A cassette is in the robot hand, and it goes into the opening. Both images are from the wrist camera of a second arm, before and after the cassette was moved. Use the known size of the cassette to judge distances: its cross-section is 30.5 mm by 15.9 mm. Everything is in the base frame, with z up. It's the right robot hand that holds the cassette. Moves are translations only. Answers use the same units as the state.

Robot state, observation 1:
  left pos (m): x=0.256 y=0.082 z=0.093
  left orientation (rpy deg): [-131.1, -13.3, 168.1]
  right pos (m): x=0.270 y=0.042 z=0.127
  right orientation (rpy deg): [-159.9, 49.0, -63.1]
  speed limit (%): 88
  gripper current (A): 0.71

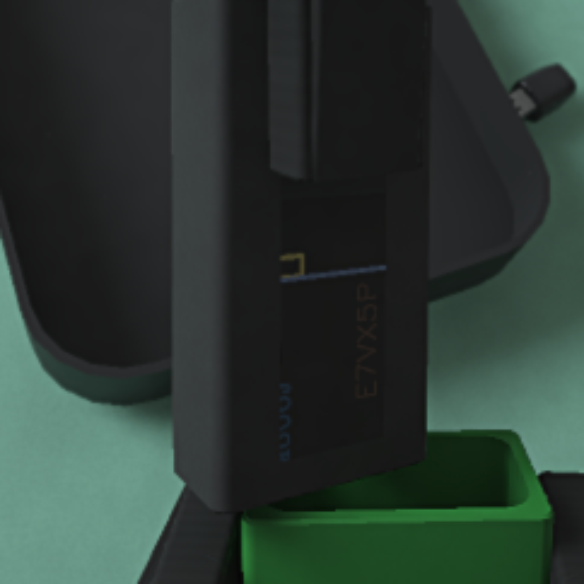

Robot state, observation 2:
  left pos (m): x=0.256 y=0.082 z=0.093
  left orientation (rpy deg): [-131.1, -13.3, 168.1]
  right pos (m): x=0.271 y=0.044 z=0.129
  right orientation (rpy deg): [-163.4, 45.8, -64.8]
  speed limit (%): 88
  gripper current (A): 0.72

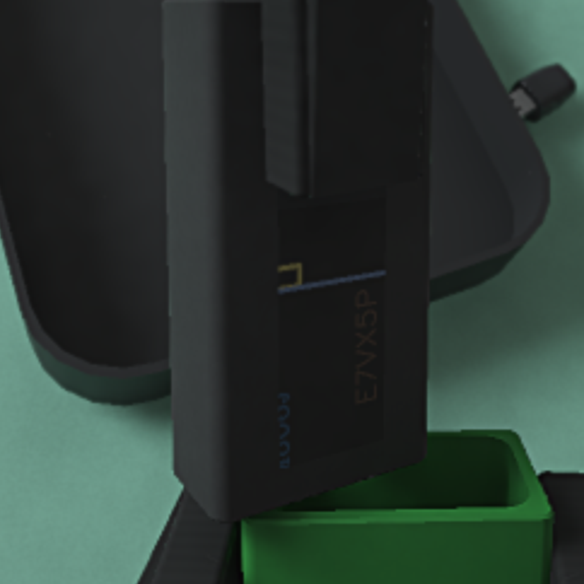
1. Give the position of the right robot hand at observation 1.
x=0.270 y=0.042 z=0.127
